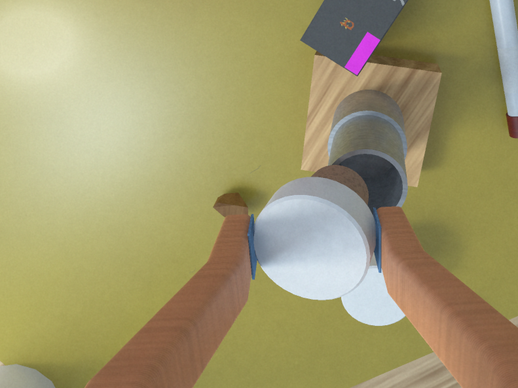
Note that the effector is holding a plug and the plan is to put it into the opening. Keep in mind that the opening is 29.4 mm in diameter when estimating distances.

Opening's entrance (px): [365, 187]

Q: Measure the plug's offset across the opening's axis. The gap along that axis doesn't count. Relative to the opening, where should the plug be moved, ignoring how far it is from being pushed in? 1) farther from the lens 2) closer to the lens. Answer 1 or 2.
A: 2

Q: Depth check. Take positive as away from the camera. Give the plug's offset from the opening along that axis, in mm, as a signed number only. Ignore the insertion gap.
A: +2
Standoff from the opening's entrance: 3 mm
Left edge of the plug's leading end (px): [308, 188]
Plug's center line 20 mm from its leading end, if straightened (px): [334, 217]
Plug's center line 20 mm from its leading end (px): [325, 218]
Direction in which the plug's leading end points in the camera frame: [0.26, -0.39, 0.88]

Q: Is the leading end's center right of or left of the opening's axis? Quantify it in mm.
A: 11 mm left

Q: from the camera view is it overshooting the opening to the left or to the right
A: to the left

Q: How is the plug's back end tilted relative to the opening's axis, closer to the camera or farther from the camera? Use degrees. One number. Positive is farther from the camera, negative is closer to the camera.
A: 2

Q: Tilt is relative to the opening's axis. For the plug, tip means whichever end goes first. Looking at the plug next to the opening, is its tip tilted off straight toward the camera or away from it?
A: Its tip is tilted off toward the camera.

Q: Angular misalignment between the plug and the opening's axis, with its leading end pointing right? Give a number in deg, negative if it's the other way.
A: 10

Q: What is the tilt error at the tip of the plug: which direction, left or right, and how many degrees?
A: Right, 10°
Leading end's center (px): [338, 193]
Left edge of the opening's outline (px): [329, 184]
